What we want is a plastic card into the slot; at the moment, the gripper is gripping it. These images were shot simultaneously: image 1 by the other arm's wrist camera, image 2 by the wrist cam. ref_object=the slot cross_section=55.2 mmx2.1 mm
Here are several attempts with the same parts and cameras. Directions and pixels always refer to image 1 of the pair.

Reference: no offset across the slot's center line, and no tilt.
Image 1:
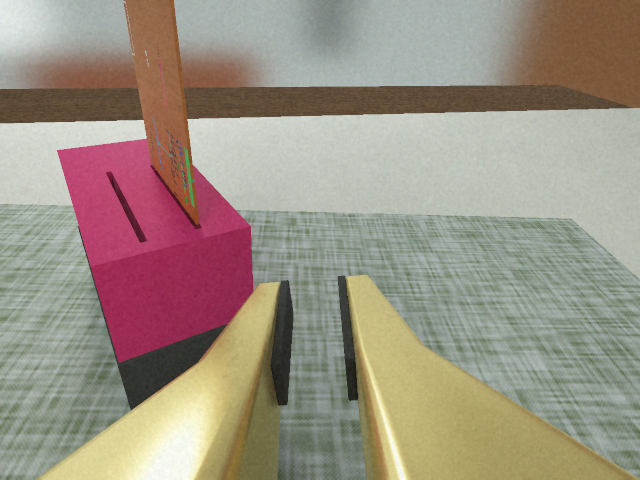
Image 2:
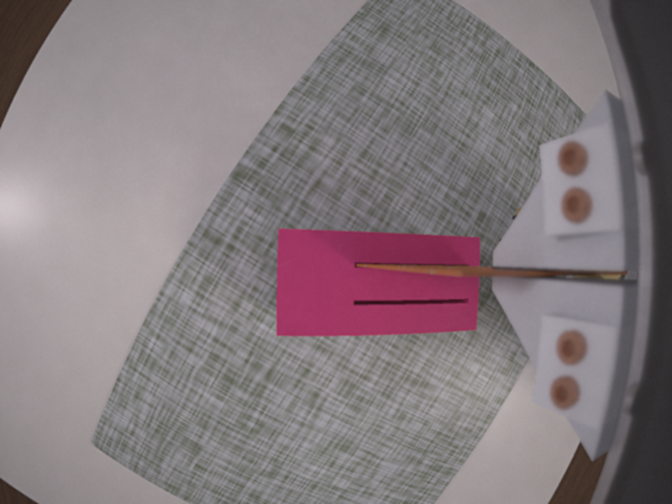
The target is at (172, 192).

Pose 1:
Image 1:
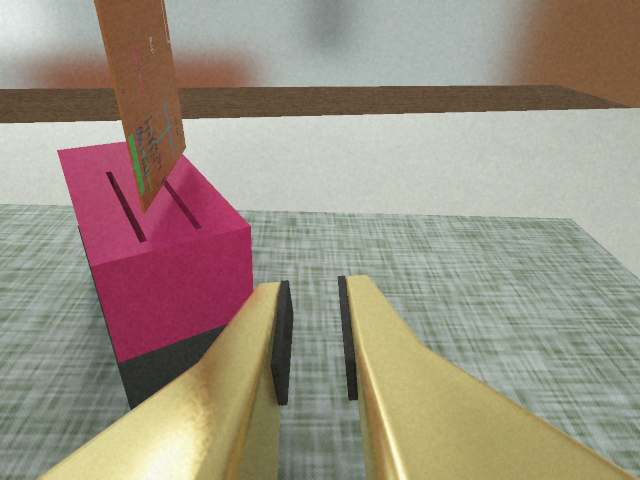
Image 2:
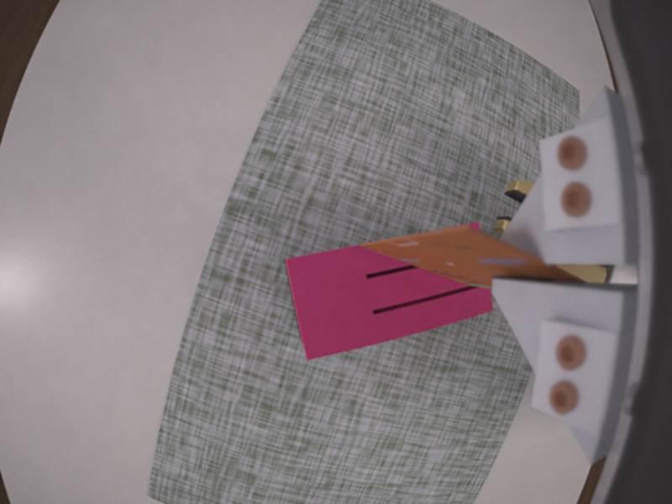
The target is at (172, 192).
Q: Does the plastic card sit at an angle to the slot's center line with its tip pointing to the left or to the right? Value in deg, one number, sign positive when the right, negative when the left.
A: 2
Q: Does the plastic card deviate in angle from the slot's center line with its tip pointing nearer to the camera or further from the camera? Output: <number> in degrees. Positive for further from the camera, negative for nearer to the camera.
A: 0
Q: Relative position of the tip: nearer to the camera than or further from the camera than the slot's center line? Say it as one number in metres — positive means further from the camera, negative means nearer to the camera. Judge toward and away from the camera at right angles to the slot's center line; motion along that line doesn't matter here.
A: 0.0052
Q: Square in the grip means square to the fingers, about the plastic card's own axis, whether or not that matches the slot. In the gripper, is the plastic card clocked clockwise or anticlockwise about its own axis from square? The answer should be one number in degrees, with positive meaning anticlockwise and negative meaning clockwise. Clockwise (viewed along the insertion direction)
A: -17
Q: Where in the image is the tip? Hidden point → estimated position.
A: (167, 175)
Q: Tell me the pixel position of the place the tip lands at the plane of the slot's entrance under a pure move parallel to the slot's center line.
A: (169, 186)

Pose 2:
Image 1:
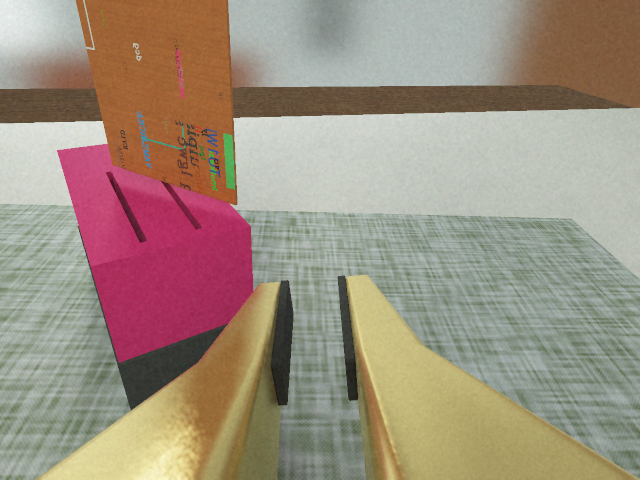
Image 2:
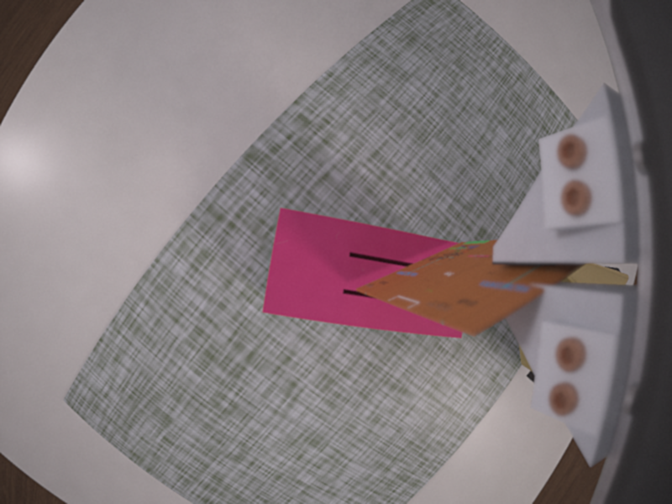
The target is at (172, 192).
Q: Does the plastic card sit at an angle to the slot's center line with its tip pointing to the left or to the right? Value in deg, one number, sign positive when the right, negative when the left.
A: 0
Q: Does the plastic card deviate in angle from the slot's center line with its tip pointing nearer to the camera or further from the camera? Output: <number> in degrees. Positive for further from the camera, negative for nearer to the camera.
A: 2
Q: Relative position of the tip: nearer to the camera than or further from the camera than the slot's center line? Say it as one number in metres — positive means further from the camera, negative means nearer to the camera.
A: 0.0000
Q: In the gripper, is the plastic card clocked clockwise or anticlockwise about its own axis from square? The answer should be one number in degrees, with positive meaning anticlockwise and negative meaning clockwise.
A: 23
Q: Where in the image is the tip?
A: (171, 183)
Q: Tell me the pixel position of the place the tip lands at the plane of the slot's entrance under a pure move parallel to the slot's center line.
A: (172, 192)

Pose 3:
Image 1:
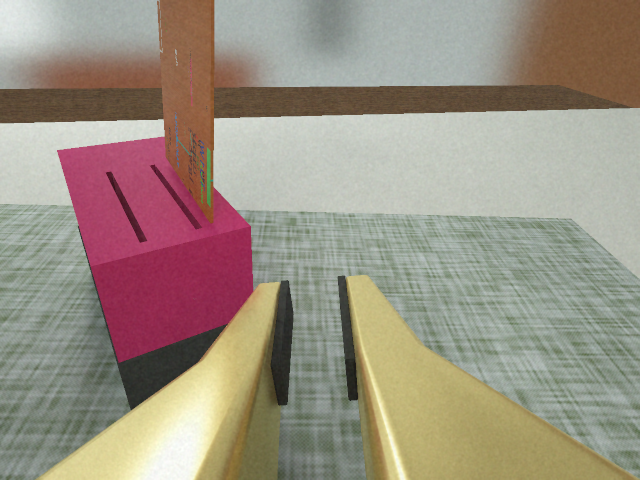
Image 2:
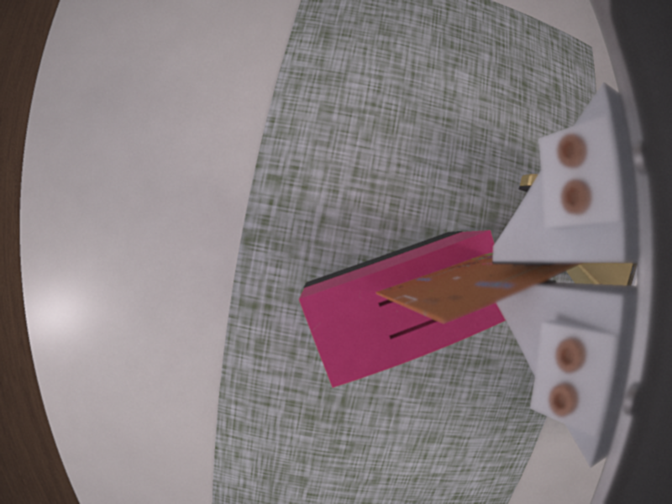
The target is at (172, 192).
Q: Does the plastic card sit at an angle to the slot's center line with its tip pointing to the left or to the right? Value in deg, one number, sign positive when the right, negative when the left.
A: -5
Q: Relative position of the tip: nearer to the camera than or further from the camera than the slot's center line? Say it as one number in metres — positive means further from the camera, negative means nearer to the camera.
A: 0.0014
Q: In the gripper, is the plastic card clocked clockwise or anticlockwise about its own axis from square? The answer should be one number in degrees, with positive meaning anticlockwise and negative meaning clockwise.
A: 19
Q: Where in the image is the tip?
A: (186, 186)
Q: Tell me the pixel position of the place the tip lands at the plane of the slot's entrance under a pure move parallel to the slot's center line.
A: (186, 189)

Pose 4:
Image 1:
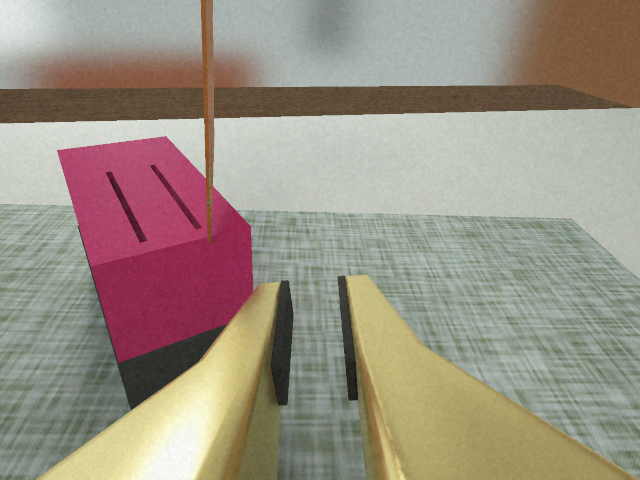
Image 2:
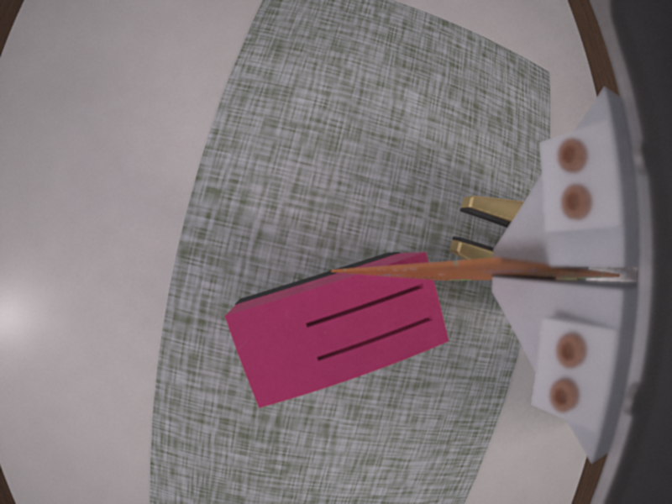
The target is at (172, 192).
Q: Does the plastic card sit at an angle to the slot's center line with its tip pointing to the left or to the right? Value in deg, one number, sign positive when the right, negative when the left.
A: -3
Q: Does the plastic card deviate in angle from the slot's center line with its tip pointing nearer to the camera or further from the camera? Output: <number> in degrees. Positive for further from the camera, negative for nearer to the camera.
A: 12
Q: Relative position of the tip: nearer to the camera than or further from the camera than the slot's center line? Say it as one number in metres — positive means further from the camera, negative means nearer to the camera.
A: -0.0097
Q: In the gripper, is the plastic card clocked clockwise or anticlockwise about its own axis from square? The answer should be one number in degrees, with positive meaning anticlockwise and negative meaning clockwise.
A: -4
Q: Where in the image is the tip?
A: (211, 185)
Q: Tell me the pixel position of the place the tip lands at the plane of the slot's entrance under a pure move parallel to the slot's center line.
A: (213, 201)
